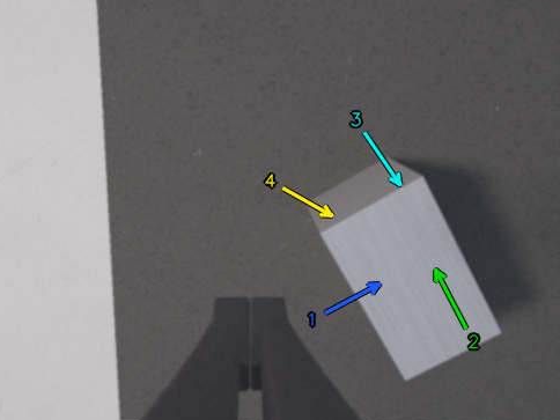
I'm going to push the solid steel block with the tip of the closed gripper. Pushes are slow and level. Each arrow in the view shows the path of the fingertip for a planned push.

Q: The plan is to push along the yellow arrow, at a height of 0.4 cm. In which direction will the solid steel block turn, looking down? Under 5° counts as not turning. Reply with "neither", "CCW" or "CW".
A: neither
